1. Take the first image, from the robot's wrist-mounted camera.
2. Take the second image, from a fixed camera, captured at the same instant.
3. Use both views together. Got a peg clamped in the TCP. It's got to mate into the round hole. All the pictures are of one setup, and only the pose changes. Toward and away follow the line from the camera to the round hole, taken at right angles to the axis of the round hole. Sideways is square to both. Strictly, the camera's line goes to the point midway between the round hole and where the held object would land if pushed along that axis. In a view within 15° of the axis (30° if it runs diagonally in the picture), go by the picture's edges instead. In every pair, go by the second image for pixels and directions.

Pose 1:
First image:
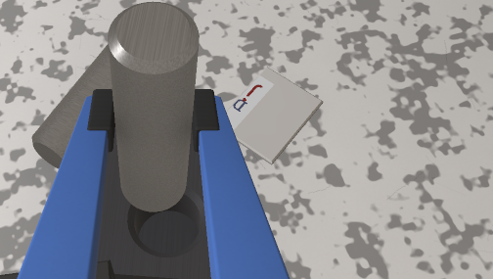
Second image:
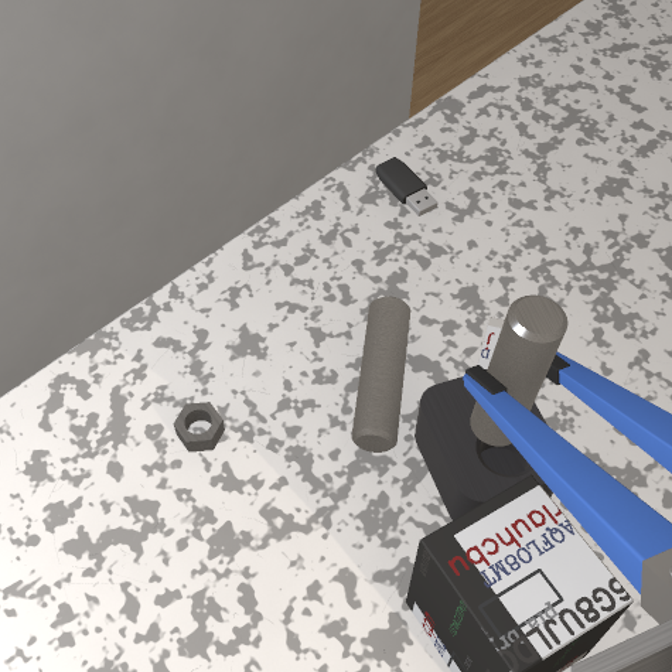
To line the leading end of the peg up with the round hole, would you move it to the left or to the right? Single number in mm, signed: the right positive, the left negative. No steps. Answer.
7.4
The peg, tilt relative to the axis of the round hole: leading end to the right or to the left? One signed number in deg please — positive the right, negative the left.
-2.0
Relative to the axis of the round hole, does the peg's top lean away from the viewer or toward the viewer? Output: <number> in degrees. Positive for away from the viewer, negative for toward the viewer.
2.2
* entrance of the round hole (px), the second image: [506, 449]

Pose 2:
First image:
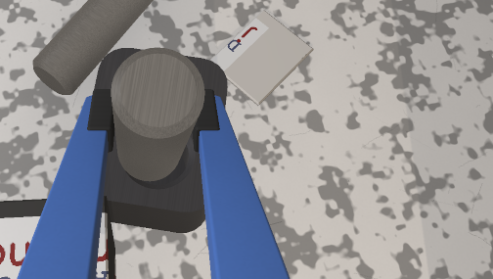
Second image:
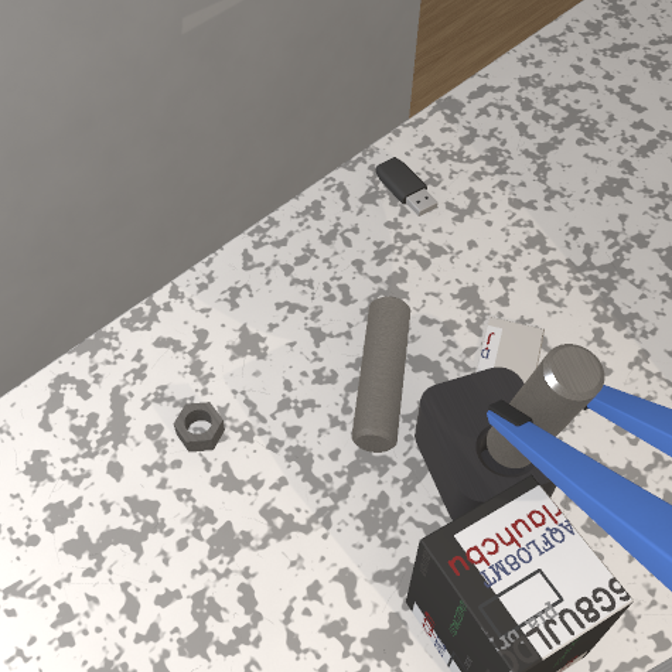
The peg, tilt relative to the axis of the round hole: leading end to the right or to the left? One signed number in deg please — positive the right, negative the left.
-8.3
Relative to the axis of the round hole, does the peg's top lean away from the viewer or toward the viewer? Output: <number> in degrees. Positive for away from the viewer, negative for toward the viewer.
-5.4
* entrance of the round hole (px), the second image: [506, 449]

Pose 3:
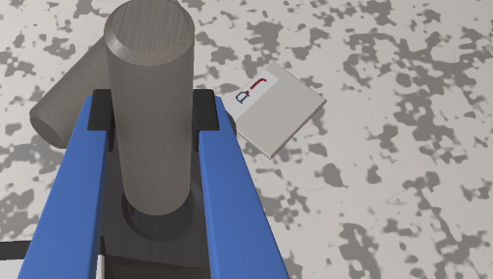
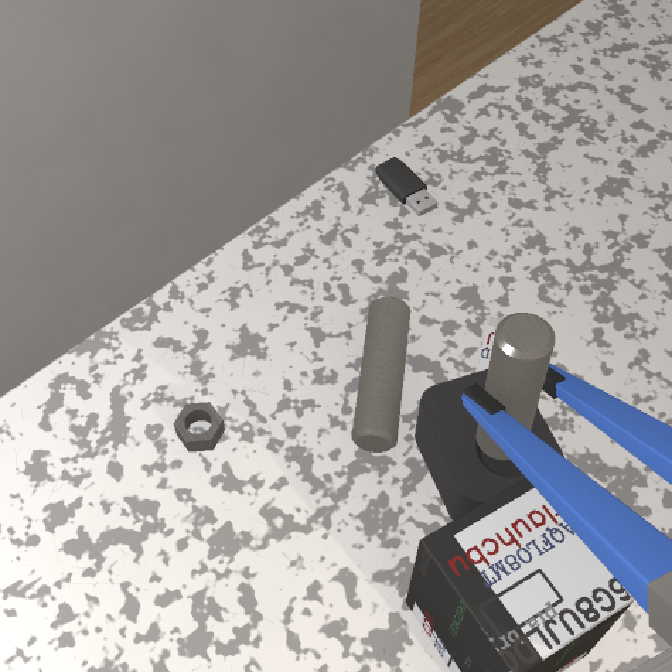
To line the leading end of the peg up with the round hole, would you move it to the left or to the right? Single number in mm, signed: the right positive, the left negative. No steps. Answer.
3.3
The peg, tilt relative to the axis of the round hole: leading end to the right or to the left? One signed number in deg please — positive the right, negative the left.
2.9
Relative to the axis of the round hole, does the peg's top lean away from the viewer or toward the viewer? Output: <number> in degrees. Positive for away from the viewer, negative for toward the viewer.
0.4
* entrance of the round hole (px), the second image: [506, 449]
